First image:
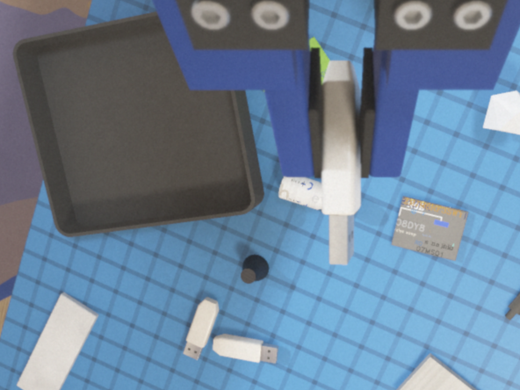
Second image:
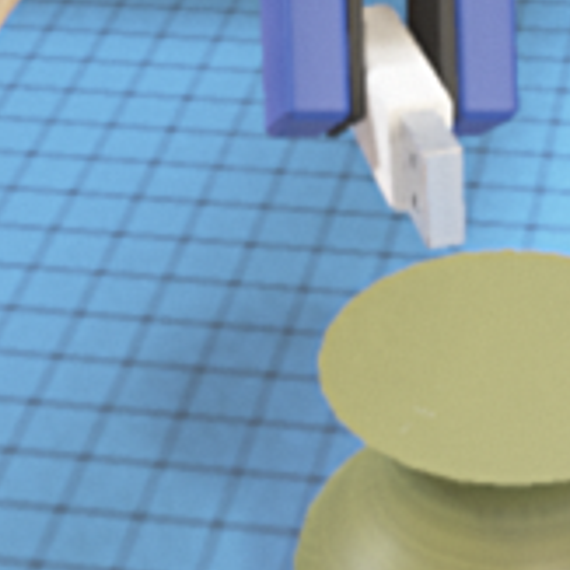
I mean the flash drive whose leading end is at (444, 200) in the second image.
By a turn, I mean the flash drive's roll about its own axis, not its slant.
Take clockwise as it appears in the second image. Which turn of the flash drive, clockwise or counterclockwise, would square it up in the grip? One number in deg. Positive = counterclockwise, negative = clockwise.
-8
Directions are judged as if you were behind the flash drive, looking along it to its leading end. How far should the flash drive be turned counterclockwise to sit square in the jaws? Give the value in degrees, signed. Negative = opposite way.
8
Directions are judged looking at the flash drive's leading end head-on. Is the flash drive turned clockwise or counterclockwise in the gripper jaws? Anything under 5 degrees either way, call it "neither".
Counterclockwise
